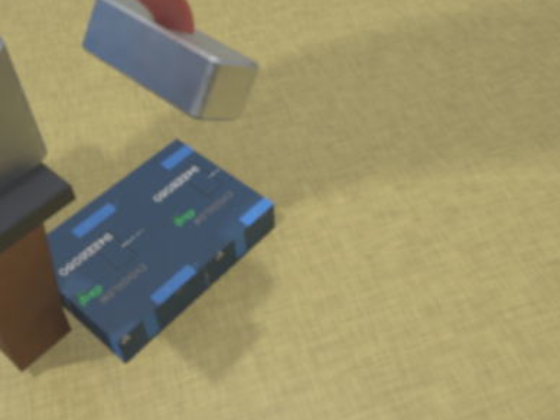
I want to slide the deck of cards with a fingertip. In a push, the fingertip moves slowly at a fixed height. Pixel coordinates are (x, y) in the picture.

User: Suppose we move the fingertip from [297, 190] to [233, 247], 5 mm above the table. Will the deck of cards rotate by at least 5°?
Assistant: Yes.
